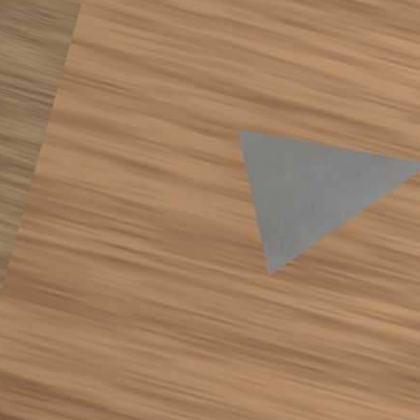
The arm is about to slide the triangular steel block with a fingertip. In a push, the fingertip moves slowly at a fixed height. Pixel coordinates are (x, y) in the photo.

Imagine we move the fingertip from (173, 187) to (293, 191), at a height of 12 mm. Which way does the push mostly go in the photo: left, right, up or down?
right

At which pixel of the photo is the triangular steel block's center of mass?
(314, 189)

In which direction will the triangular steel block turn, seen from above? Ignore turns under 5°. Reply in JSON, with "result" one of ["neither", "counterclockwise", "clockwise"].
{"result": "neither"}
